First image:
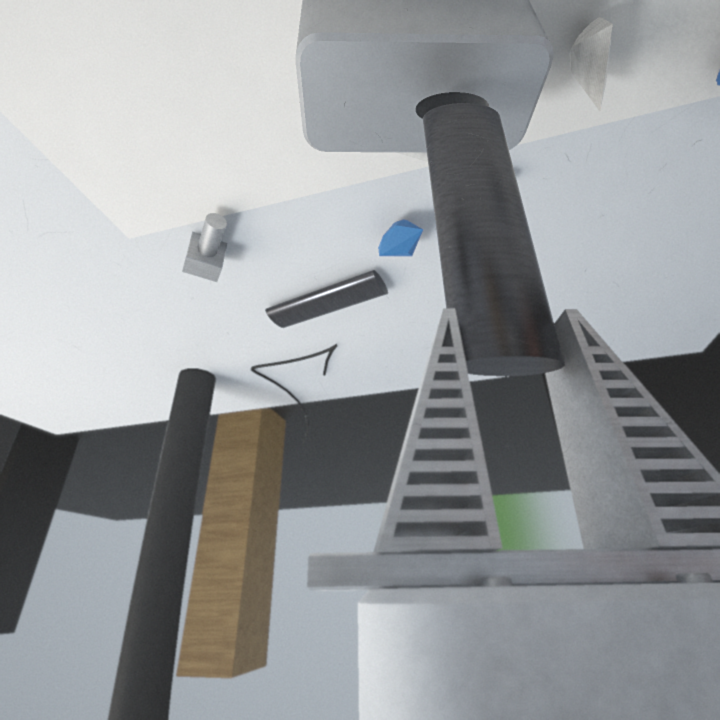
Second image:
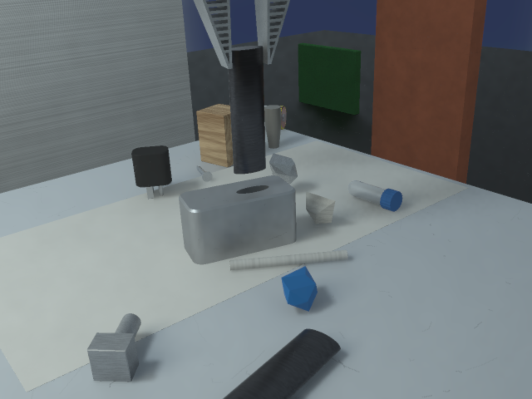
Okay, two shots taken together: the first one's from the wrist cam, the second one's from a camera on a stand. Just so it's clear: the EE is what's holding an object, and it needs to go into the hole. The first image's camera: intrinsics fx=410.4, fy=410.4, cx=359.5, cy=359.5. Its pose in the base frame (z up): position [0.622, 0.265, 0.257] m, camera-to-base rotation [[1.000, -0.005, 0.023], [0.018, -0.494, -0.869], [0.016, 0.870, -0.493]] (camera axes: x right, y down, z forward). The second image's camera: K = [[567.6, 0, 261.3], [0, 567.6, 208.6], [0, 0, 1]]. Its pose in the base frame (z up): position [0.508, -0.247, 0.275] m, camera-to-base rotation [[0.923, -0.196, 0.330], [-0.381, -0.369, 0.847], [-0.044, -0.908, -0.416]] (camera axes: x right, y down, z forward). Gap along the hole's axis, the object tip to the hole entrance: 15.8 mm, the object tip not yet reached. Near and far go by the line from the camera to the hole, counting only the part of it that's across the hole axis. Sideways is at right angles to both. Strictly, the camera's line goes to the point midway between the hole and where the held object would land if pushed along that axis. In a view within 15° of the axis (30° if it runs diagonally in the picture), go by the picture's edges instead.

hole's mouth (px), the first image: (452, 109)
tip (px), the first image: (461, 119)
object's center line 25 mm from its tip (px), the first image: (470, 165)
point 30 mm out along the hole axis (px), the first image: (462, 155)
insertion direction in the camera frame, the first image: [-0.02, -0.87, 0.49]
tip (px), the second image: (250, 170)
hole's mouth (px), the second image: (252, 189)
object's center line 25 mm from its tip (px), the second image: (248, 142)
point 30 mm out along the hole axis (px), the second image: (250, 156)
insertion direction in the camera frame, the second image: [0.04, 0.91, 0.42]
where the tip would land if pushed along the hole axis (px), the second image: (251, 187)
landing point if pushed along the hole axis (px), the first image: (455, 95)
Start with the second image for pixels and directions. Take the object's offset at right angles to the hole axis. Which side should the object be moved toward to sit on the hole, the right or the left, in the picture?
right
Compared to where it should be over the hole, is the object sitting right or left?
left
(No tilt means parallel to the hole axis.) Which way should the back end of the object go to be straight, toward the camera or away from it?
Away from the camera, by 3°.
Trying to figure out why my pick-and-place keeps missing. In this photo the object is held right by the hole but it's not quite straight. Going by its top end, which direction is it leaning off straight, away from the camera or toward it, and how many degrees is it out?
Toward the camera, 3°
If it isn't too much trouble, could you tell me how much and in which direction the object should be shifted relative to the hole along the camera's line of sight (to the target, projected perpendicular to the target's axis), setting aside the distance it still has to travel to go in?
5 mm toward the camera
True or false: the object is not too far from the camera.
False
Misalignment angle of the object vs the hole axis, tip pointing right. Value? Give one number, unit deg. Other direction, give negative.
-1
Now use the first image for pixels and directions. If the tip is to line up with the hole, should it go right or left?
left
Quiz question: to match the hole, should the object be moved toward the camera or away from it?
Away from it
